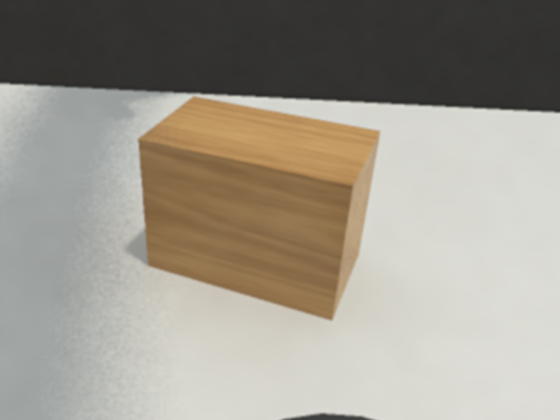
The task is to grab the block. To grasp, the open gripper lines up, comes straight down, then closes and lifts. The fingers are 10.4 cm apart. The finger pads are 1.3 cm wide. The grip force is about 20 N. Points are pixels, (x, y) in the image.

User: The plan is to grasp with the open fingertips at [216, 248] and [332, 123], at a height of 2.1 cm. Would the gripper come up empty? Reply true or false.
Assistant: false
